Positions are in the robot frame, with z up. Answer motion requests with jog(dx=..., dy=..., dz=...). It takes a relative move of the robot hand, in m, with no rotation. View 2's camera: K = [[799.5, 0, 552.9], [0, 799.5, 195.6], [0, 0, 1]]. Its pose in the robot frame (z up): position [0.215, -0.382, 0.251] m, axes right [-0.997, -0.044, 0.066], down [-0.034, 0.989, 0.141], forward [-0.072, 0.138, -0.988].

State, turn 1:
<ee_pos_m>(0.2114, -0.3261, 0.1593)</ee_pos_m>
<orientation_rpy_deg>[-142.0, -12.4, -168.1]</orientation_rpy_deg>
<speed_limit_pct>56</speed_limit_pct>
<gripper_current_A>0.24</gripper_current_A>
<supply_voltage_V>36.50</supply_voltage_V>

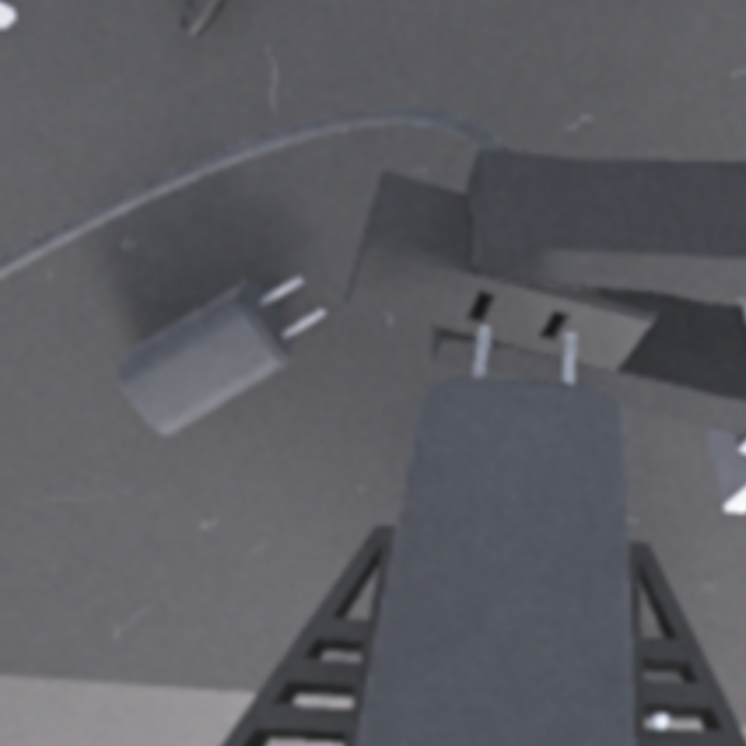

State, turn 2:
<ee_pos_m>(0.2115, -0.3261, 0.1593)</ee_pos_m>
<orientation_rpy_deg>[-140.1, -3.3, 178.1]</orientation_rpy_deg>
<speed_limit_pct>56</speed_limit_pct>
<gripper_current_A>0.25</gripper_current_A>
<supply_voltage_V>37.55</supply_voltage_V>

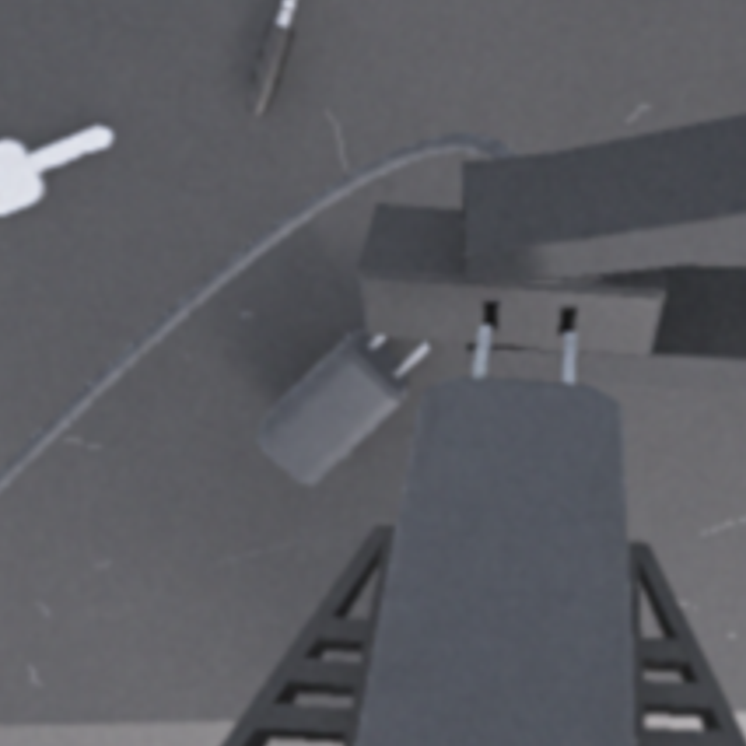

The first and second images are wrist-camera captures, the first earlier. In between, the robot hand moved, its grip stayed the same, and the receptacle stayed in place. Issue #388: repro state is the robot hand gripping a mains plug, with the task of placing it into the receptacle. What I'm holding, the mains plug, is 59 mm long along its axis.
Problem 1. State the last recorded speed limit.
56%

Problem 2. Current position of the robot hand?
(0.2115, -0.3261, 0.1593)

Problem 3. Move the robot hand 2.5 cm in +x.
jog(dx=0.0250, dy=0.0000, dz=0.0000)

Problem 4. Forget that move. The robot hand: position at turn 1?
(0.2114, -0.3261, 0.1593)
